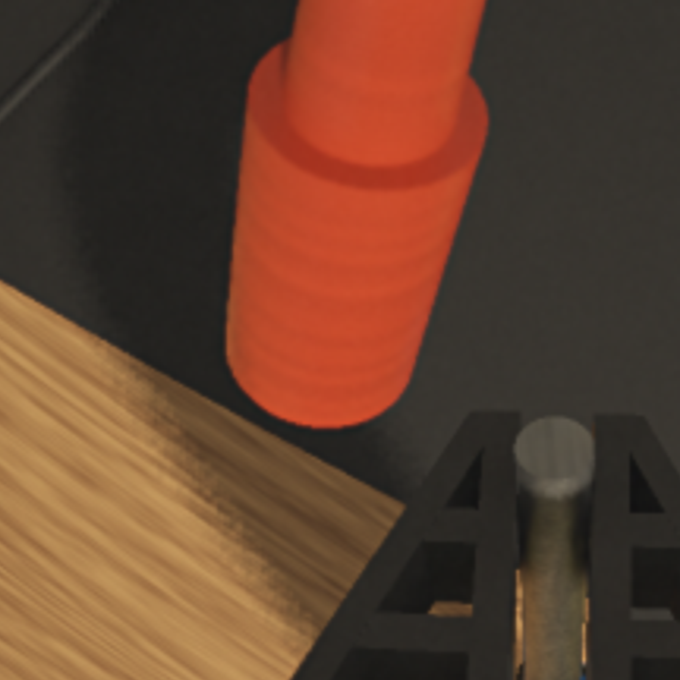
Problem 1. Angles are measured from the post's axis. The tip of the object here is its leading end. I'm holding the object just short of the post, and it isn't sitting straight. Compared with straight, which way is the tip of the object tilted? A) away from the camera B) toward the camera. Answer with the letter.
A

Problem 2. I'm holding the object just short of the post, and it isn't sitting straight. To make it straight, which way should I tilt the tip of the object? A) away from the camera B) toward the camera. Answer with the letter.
B

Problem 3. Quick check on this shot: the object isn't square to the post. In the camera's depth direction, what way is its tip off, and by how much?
Away from the camera, 7°

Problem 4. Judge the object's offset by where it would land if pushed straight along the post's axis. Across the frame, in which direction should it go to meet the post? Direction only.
right

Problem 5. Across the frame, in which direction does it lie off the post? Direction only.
left

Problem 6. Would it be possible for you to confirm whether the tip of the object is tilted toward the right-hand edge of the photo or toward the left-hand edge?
It is tilted toward the left-hand edge.

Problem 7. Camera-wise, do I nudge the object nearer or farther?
farther

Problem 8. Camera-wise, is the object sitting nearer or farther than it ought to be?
nearer

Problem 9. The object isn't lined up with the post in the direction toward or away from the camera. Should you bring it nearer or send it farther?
Farther
